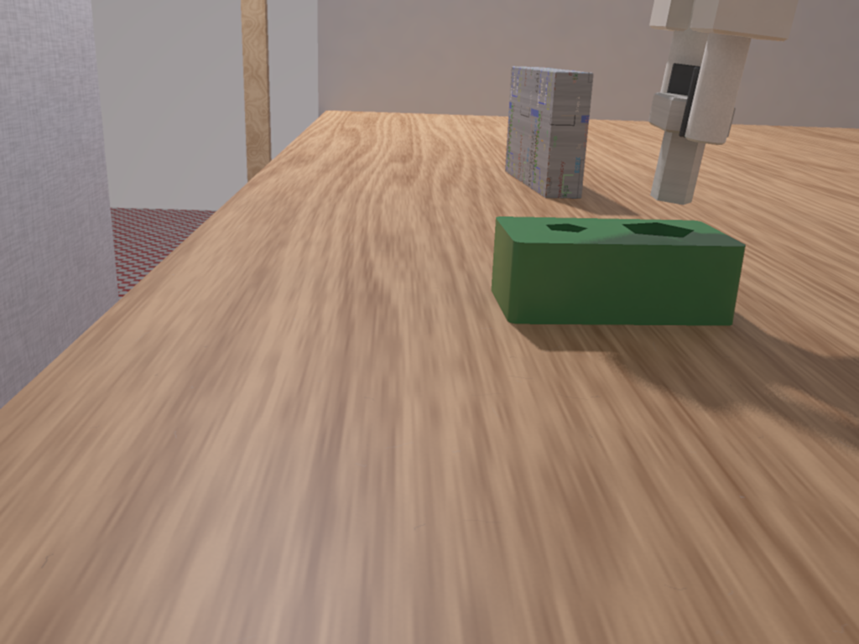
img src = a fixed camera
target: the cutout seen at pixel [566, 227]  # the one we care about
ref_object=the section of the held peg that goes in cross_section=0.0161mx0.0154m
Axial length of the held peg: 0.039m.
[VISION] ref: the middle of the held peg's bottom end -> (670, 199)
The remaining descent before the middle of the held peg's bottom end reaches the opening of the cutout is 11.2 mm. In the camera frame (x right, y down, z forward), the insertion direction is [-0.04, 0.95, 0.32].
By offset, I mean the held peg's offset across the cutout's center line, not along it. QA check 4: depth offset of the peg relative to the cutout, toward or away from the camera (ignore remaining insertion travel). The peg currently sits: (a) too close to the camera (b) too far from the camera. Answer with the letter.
b
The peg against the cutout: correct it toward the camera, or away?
toward the camera
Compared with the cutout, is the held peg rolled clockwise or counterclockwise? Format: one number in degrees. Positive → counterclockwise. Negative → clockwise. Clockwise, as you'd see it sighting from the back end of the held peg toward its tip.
-4
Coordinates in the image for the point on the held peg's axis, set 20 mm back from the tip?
(682, 148)
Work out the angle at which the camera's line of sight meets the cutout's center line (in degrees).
78 degrees
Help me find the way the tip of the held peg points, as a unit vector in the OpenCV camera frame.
[-0.12, 0.93, 0.35]
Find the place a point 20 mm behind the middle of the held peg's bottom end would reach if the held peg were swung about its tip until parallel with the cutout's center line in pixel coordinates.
(677, 148)
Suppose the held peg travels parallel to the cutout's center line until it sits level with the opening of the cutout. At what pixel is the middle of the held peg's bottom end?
(666, 227)
